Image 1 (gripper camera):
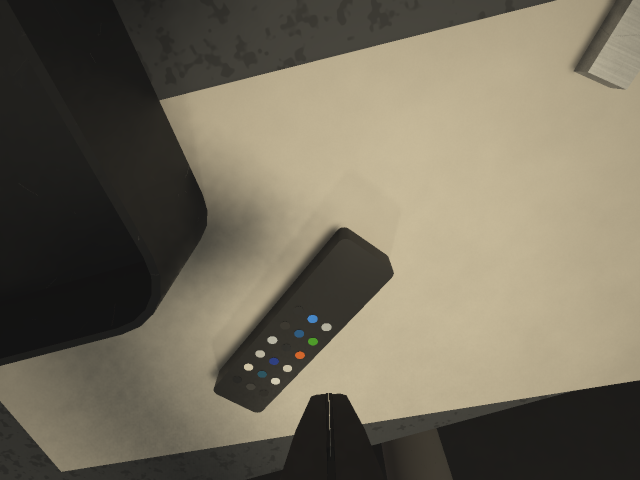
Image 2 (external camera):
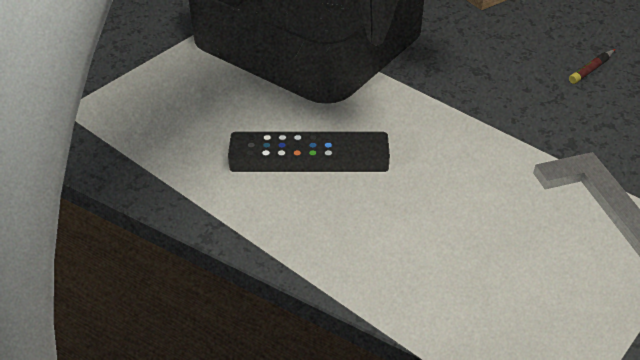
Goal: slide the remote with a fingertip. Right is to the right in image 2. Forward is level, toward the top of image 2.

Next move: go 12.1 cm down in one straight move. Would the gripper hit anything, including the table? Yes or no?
Yes
